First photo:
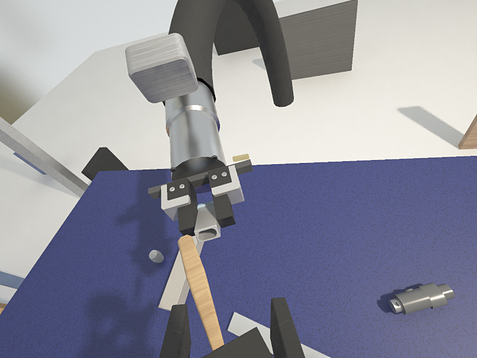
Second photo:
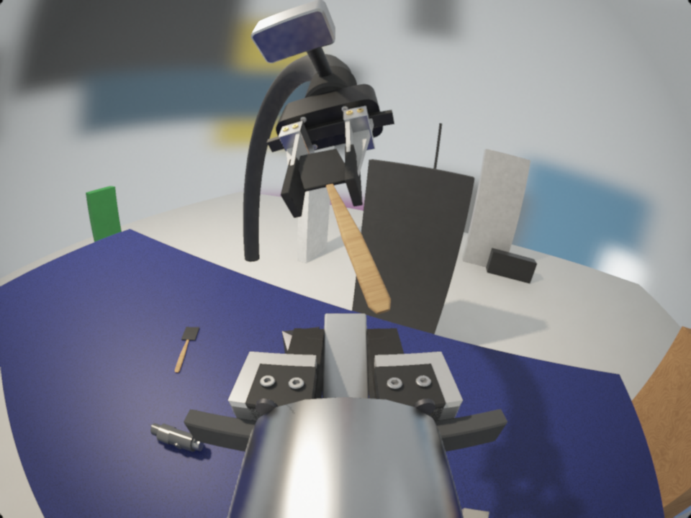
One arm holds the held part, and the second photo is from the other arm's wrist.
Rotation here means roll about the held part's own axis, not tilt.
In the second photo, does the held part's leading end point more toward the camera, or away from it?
Toward
